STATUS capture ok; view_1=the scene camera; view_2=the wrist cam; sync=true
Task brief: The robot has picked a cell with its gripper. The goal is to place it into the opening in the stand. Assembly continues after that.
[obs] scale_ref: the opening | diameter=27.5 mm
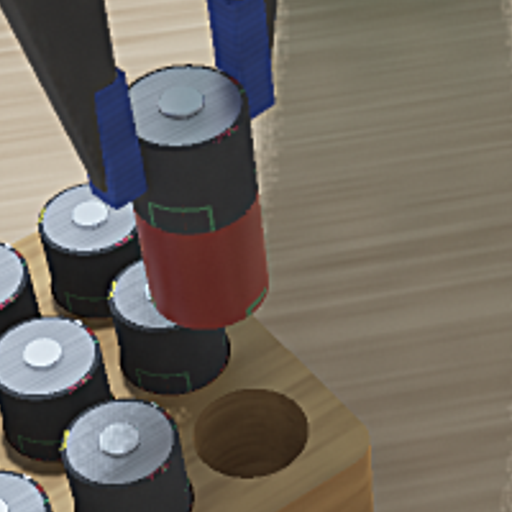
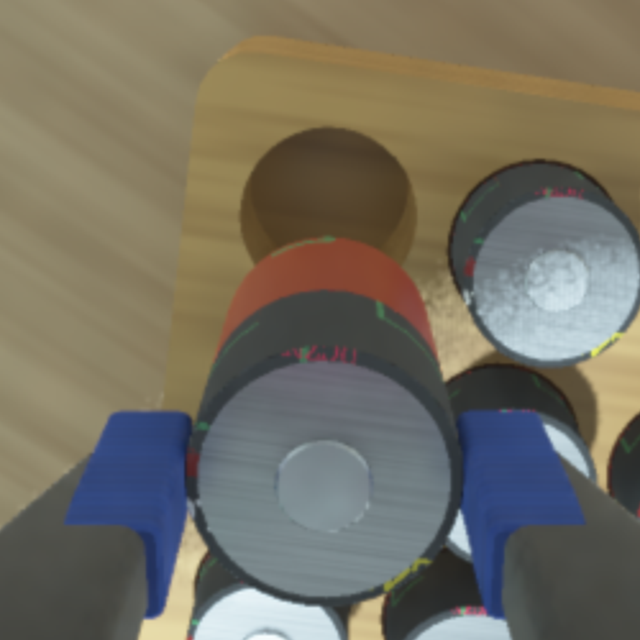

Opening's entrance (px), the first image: (250, 432)
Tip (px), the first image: (209, 287)
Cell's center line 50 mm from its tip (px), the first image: (181, 105)
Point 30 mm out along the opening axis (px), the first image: (238, 346)
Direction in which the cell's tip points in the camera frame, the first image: [0.02, 0.62, 0.79]
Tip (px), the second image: (327, 338)
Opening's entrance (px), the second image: (328, 217)
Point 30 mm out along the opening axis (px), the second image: (327, 259)
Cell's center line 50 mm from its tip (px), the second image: (324, 483)
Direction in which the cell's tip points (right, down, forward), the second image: [0.01, -0.36, 0.93]
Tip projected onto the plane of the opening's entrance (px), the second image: (329, 263)
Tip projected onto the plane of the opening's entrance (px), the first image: (229, 417)

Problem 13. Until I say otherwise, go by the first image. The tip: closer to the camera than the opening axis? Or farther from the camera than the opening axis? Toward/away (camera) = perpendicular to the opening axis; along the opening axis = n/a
Farther

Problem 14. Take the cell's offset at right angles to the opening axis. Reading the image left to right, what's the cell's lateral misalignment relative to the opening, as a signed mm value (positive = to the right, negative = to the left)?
-4.4 mm
